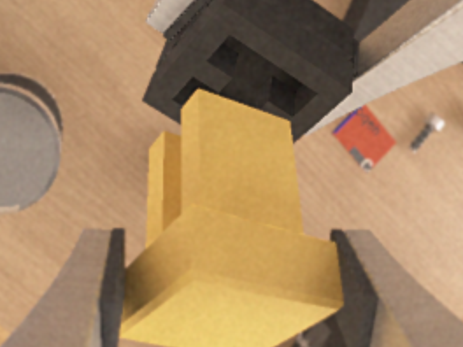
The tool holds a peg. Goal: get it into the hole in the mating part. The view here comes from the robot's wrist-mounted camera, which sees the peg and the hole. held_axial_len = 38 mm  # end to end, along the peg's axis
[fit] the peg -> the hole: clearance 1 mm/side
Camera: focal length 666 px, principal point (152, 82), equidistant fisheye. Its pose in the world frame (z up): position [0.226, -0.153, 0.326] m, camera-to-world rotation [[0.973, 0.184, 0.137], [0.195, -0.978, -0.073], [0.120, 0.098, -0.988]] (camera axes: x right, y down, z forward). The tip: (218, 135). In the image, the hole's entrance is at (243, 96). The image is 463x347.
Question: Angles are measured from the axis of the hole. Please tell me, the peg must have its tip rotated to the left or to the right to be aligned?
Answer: To the right.

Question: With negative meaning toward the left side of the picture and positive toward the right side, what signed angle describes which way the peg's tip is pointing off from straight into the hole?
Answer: -13.3°

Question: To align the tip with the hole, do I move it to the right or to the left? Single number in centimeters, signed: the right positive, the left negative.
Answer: 0.3

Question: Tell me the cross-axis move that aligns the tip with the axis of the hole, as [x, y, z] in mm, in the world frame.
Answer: [2.7, 0.7, 1.4]

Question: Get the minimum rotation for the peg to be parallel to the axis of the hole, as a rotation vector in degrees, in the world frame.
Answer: [-4, -10, -9]

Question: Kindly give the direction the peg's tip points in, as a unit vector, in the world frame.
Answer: [-0.02, 0.67, -0.74]

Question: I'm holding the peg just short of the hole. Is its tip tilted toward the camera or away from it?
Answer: Toward the camera.

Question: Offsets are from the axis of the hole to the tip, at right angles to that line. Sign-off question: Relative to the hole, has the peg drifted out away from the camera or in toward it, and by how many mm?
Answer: Out away from the camera, 1 mm

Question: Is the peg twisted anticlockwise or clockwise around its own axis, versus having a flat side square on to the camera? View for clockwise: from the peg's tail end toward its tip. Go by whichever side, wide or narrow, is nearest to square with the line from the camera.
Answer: Clockwise

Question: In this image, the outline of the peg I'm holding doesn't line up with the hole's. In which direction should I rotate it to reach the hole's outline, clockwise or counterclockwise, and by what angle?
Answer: Clockwise, 3.2°.

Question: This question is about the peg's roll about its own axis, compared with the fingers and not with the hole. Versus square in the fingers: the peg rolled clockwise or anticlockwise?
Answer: Clockwise
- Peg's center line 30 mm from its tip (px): (223, 280)
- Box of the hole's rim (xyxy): [177, 36, 310, 149]
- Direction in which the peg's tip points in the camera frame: [0.03, -0.73, 0.68]
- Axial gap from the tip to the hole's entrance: 1.1 cm
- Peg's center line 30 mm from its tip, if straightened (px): (184, 263)
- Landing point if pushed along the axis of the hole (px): (228, 97)
